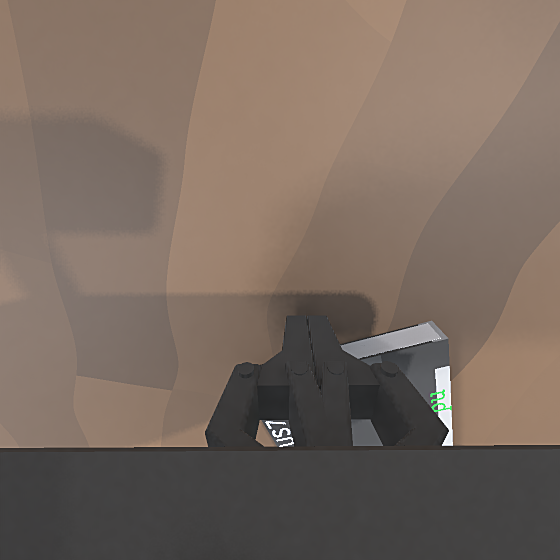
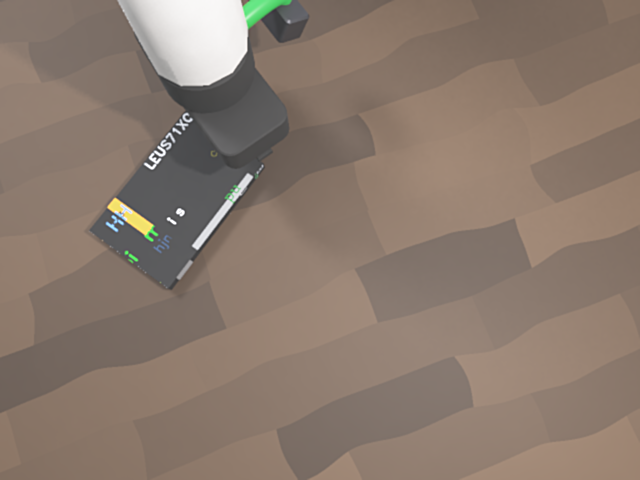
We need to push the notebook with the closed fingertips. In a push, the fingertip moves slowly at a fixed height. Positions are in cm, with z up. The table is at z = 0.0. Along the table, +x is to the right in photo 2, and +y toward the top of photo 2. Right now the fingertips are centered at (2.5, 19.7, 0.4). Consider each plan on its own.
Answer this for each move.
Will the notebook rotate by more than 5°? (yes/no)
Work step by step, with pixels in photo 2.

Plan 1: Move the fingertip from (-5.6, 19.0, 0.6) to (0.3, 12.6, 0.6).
Center of mass: (178, 198)
Path: (136, 128) to (200, 197)
Looking along the push, its line passes 1.4 cm left of the center of mass.
Pushing on the left turns it clockwise.
Answer: yes

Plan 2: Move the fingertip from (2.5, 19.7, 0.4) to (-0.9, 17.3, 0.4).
Center of mass: (178, 198)
Path: (228, 120) to (189, 147)
Looking along the push, its line passes 3.4 cm right of the center of mass.
Pushing on the right turns it counterclockwise.
Answer: yes

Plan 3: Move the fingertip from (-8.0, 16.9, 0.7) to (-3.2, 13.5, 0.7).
Center of mass: (178, 198)
Path: (107, 150) to (160, 187)
Looking along the push, its line passes 0.2 cm right of the center of mass.
That leaves almost no lever to turn it.
Answer: no

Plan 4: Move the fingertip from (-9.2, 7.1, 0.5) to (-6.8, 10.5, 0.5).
Center of mass: (178, 198)
Path: (85, 261) to (117, 221)
Looking along the push, its line passes 3.1 cm left of the center of mass.
Pushing on the left turns it clockwise.
Answer: yes

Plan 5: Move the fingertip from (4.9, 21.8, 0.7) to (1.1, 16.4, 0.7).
Center of mass: (178, 198)
Path: (256, 97) to (210, 155)
Looking along the push, its line passes 0.1 cm right of the center of mass.
That leaves almost no lever to turn it.
Answer: no
